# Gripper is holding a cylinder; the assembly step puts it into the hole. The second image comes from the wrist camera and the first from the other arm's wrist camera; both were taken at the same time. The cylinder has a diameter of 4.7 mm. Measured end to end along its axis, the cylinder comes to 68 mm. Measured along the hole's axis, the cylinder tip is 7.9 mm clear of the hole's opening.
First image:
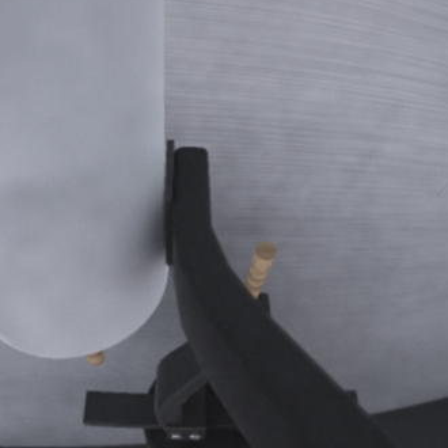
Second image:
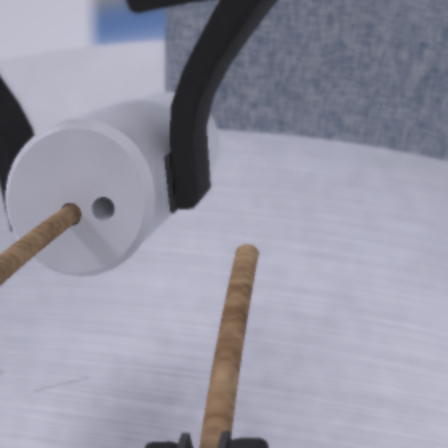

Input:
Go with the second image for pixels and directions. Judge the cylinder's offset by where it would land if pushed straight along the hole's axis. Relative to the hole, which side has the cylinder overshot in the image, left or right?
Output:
Right
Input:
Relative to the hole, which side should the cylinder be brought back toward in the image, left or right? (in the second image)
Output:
Left
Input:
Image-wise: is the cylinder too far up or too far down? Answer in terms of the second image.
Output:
Too far down
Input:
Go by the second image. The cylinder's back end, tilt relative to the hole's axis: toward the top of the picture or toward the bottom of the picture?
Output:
Down
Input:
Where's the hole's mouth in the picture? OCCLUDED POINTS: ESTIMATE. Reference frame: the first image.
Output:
[108, 265]
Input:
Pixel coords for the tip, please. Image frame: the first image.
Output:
[265, 250]
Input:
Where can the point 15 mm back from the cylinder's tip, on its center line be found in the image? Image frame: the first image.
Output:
[257, 274]
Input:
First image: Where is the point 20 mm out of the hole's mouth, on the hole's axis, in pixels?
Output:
[119, 321]
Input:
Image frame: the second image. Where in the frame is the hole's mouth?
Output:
[103, 208]
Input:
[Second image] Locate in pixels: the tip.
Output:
[247, 253]
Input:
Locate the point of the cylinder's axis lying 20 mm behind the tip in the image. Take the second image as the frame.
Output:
[233, 322]
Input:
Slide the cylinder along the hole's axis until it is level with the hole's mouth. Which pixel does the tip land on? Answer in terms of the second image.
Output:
[253, 240]
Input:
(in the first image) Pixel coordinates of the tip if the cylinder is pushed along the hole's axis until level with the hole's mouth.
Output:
[270, 226]
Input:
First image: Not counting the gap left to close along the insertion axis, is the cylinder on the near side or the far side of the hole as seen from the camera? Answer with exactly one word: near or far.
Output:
far
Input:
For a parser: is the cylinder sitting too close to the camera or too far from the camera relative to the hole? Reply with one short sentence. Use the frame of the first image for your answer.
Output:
It is too far from the camera.
